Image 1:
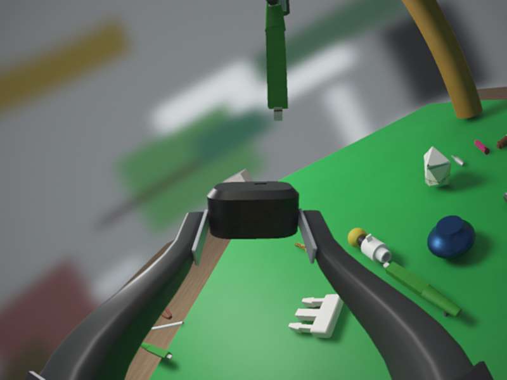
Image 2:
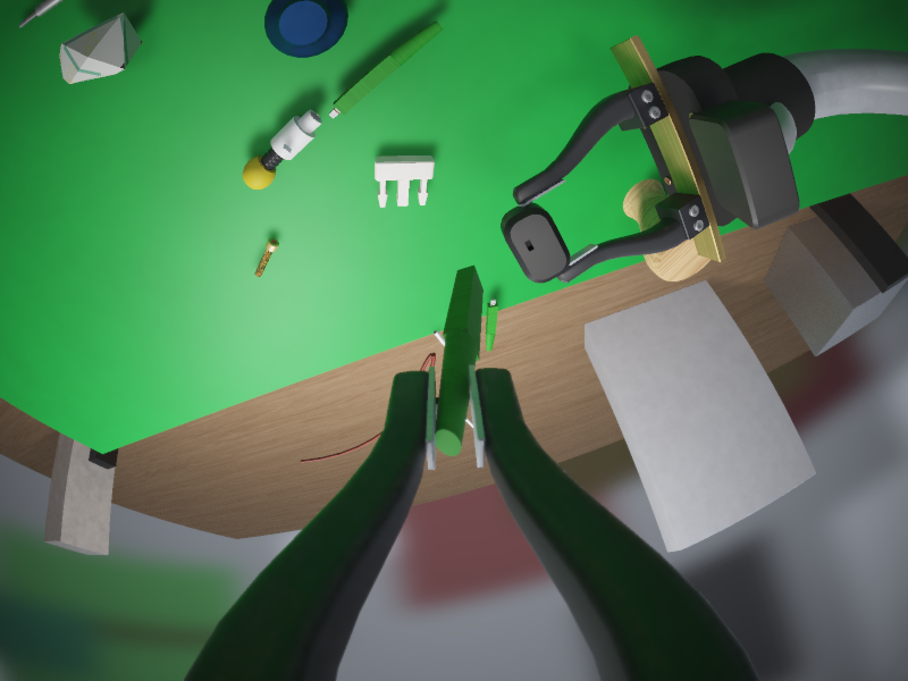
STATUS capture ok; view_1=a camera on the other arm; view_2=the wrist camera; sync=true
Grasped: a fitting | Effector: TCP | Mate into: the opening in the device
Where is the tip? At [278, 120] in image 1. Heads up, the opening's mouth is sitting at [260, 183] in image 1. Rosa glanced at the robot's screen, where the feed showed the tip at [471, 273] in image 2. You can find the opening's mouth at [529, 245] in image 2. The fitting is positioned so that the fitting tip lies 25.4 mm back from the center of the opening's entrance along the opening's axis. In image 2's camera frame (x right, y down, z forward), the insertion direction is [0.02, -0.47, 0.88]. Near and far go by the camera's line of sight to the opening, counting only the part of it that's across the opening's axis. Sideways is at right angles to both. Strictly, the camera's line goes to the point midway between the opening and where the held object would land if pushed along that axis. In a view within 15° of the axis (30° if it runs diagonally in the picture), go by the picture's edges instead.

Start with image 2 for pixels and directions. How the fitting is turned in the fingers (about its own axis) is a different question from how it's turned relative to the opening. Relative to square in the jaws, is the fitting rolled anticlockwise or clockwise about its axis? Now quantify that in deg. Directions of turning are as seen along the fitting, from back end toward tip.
Can't tell exactly from this view: probably between 10 deg anticlockwise and 38 deg anticlockwise. I'd look again from closer, or from another side.
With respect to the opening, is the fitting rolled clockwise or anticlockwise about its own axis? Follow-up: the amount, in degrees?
Can't tell exactly from this view: probably between 22 deg clockwise and 5 deg anticlockwise. A closer look or another angle would help.
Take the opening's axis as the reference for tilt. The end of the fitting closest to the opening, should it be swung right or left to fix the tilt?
It should be swung left.
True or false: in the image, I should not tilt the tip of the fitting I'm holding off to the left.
False
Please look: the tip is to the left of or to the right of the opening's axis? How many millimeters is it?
Left, 23.8 mm
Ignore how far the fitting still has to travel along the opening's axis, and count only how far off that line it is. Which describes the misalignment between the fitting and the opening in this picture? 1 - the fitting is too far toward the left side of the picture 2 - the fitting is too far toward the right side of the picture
1
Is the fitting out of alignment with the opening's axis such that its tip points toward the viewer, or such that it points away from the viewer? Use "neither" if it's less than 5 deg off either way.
neither
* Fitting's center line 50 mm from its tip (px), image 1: [275, 29]
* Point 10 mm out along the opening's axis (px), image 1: [260, 156]
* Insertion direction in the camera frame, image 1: [0.01, 0.98, 0.21]
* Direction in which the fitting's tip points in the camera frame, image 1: [0.01, 0.99, 0.13]
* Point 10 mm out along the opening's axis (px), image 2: [533, 252]
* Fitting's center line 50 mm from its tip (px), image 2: [460, 349]
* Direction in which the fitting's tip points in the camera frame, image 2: [0.09, -0.51, 0.86]
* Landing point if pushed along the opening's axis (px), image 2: [469, 253]
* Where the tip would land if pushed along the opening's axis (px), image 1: [278, 174]
